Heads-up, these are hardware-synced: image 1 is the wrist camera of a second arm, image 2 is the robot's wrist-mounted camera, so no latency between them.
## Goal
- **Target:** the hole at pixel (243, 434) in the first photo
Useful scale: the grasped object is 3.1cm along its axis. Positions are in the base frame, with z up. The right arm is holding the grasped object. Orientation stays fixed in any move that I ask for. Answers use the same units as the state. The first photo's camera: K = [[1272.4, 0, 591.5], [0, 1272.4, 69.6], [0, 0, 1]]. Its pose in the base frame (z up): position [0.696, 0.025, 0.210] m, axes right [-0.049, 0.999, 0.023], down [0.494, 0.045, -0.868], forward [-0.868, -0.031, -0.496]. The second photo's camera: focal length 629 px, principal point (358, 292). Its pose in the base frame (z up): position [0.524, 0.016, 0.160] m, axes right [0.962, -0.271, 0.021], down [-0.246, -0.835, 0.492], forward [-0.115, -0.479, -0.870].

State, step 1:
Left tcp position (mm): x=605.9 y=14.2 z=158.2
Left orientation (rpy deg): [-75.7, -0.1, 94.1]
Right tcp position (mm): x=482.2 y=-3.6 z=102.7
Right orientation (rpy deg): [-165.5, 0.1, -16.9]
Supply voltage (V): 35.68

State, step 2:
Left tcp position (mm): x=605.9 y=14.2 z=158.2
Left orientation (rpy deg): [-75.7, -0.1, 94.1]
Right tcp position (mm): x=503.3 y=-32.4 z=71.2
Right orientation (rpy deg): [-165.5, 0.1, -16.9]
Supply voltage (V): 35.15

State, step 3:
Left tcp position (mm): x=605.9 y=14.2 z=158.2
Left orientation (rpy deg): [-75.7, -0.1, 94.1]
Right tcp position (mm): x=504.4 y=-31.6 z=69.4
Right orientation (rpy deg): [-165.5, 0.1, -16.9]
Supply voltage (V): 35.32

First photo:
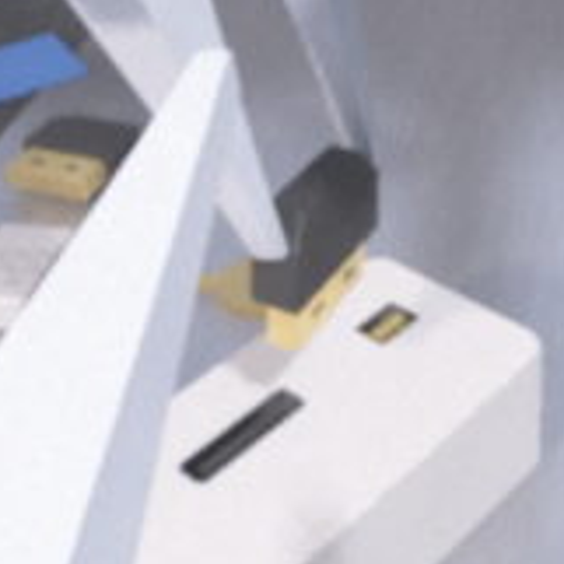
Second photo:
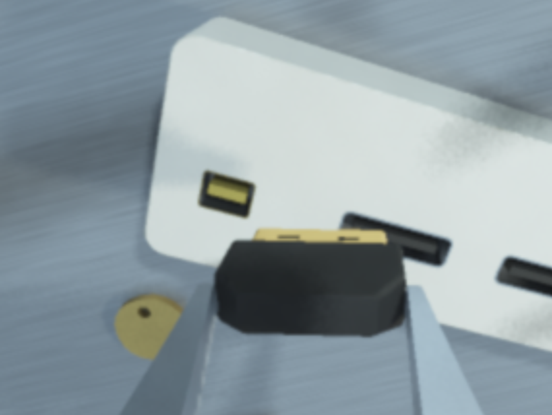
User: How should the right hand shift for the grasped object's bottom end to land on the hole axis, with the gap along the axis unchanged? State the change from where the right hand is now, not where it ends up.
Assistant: x=13.9 y=-13.1 z=0.0
